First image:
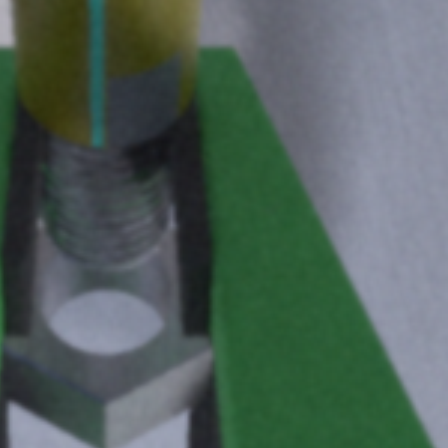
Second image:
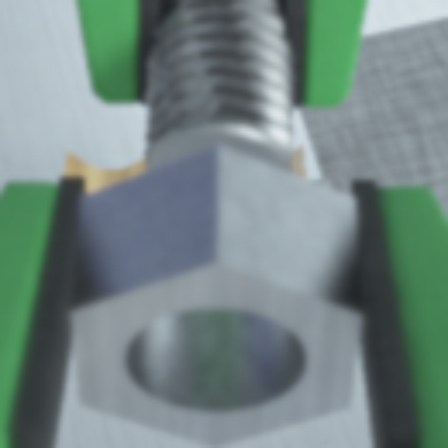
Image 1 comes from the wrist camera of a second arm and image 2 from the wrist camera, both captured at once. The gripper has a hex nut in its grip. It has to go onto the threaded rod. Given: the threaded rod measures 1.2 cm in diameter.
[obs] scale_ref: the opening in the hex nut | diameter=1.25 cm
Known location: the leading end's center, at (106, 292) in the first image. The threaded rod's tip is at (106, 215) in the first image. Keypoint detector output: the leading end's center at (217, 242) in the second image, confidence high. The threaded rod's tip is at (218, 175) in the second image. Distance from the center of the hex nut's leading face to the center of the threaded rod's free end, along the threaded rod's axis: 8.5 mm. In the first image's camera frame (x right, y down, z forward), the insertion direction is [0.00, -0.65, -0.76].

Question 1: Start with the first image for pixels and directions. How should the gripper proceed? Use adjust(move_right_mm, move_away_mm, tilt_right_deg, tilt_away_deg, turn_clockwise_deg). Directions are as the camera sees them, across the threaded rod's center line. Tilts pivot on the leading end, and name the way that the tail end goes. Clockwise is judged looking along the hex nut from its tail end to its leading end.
adjust(0.0, 3.1, 0, 3, 0)
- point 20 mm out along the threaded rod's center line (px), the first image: (106, 318)
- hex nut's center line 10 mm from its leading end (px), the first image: (106, 345)
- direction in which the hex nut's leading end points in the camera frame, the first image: [0.00, -0.69, -0.73]
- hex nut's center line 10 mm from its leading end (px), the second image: (216, 359)
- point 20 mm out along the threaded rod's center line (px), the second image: (215, 405)
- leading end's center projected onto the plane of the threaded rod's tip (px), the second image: (219, 150)
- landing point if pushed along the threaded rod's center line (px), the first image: (106, 246)
